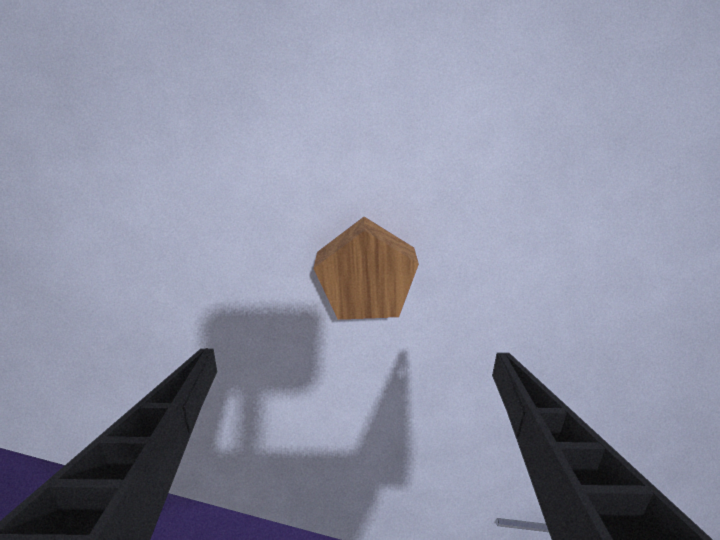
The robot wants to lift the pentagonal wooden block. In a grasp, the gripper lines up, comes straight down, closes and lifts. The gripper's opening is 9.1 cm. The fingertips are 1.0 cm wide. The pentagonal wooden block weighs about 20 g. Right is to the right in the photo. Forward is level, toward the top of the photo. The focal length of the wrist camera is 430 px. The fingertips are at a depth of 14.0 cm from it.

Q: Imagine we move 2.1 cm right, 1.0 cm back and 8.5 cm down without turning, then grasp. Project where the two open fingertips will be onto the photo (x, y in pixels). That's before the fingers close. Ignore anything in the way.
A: (309, 270) and (486, 273)

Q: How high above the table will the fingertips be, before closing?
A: 0.7 cm

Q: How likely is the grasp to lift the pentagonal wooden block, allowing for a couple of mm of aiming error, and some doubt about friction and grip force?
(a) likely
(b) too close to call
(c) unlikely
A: a
